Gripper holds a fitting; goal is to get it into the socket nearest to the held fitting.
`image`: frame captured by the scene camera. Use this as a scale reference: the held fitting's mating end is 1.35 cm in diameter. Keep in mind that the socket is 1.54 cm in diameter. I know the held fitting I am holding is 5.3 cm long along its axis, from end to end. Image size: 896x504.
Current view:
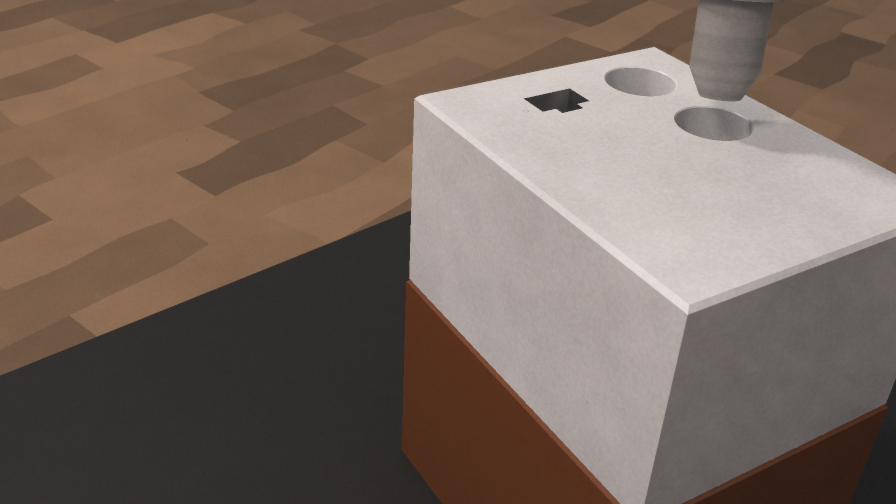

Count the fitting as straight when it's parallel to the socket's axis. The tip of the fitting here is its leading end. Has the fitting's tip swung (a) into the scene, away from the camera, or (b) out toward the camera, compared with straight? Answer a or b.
b
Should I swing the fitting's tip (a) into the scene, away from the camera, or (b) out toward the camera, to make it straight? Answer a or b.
a
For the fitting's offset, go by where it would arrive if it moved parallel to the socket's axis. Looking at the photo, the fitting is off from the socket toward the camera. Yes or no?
Yes
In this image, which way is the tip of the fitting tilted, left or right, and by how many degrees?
Right, 3 degrees
